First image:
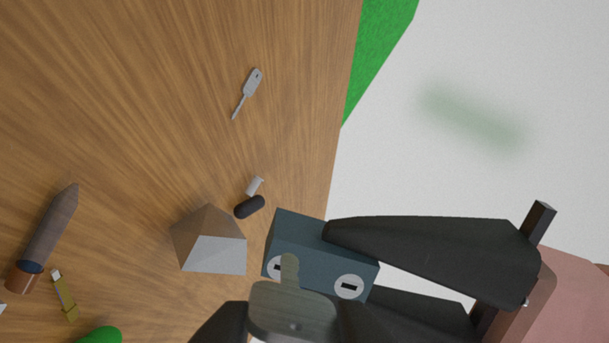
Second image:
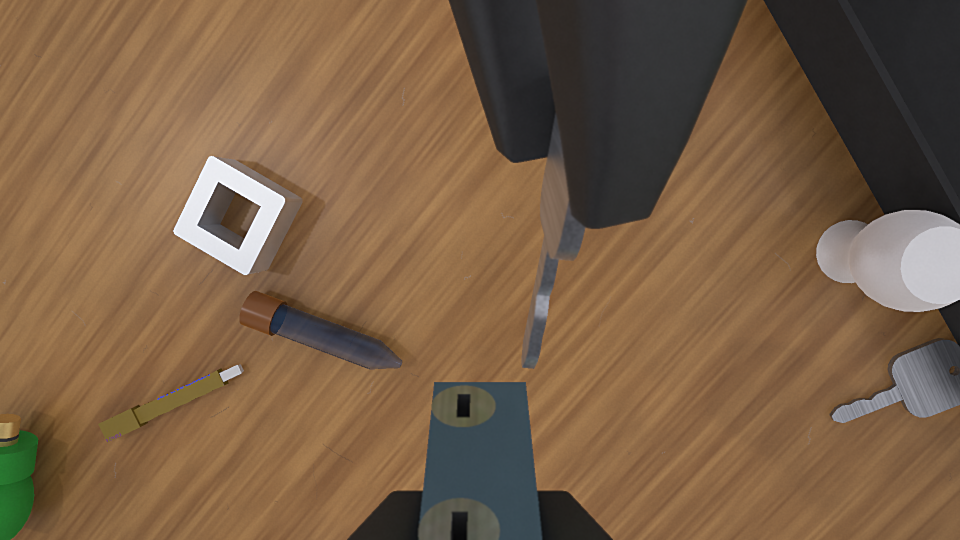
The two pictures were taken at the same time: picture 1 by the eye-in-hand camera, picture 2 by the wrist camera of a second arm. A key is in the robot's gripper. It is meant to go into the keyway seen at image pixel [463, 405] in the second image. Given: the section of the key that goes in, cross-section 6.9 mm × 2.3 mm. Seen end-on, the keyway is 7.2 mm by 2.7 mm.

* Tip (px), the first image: (289, 255)
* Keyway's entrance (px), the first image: (282, 268)
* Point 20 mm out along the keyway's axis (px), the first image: (280, 298)
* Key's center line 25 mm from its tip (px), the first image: (291, 287)
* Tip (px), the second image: (527, 365)
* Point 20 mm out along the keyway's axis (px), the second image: (462, 320)
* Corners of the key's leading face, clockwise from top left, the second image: (521, 361), (533, 362), (533, 368), (521, 367)
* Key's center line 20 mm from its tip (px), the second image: (546, 274)
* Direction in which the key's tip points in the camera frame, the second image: [-0.13, 0.88, 0.46]
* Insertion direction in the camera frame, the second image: [0.00, 0.89, 0.46]
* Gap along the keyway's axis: 9.5 mm
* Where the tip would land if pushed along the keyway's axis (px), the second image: (525, 403)
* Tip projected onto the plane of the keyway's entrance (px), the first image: (289, 243)
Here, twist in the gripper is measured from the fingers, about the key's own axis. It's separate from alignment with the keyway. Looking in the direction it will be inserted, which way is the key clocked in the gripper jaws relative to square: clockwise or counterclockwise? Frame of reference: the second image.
Clockwise
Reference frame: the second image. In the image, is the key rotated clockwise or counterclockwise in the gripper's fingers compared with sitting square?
clockwise
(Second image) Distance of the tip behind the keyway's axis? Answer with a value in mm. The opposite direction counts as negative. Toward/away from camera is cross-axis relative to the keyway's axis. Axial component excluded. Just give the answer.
+0.9
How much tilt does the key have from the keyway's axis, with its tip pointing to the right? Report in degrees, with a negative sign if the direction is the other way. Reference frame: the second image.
-8
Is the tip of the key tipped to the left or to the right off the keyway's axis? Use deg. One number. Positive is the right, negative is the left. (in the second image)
-8
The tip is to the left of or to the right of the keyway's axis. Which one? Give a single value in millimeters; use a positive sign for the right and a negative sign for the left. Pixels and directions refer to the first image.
+2.7
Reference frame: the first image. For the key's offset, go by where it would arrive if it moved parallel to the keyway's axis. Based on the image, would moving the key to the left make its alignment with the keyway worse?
No
